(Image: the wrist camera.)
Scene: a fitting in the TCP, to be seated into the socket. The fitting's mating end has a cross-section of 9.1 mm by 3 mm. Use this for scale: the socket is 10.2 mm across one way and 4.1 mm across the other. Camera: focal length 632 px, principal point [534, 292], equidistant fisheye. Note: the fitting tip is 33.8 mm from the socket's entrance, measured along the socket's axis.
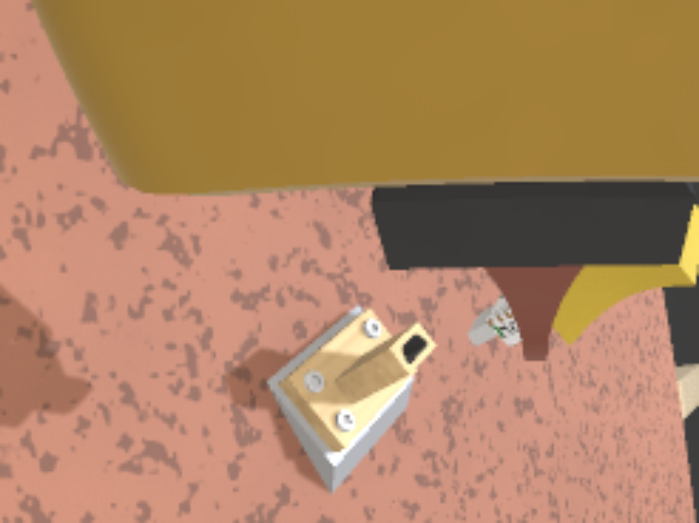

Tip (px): [476, 329]
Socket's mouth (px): [413, 347]
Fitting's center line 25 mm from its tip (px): [566, 278]
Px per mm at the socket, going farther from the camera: 2.7
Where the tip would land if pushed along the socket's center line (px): [378, 382]
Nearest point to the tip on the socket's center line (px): [508, 293]
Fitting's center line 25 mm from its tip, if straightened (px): [571, 277]

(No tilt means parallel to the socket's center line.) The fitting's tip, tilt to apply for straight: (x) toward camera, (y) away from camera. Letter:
x

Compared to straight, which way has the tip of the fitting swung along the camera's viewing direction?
Away from the camera

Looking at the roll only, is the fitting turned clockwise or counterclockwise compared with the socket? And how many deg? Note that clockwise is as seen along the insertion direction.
Hard to tell from this view: probably between 8° clockwise and 20° counterclockwise. I'd look again from closer, or from another side.

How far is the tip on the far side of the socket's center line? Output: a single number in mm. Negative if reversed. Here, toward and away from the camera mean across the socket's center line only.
-17

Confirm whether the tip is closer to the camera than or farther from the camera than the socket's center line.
Closer
